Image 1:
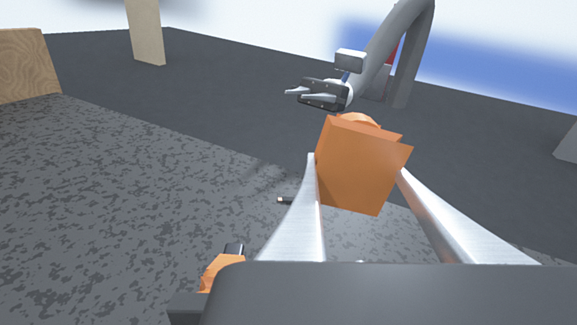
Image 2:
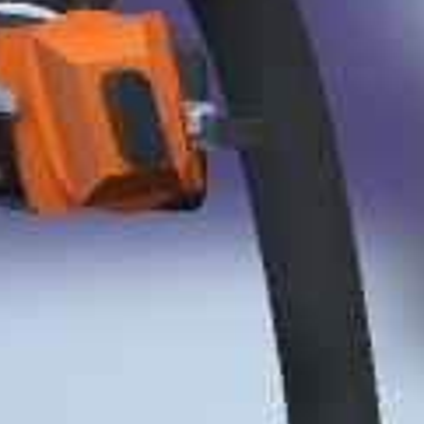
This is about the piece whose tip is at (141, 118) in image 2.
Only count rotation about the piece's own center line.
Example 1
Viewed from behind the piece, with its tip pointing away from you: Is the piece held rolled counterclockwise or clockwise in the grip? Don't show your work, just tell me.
Clockwise
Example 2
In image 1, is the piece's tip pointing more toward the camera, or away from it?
Away
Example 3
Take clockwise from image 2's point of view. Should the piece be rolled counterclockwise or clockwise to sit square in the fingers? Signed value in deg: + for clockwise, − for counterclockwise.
15
